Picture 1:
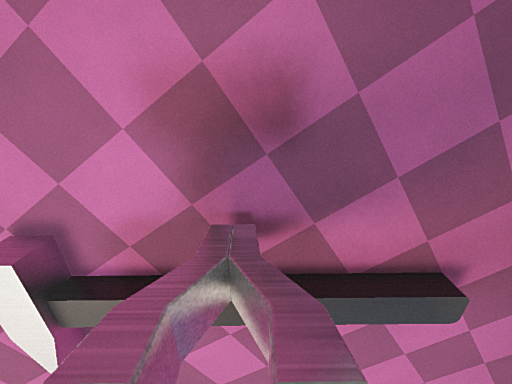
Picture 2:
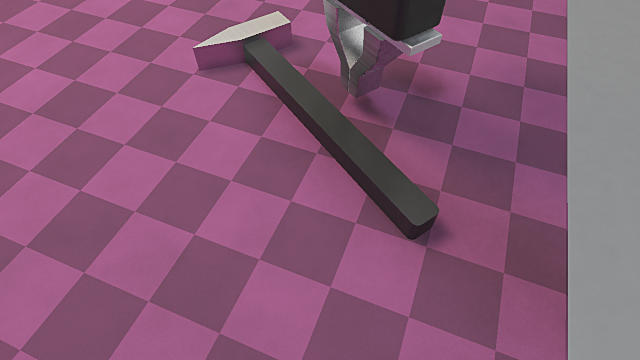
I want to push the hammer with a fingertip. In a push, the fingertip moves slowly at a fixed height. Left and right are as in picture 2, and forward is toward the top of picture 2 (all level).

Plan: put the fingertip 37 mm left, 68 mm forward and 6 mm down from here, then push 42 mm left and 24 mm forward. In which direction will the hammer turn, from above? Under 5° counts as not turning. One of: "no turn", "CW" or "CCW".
CCW
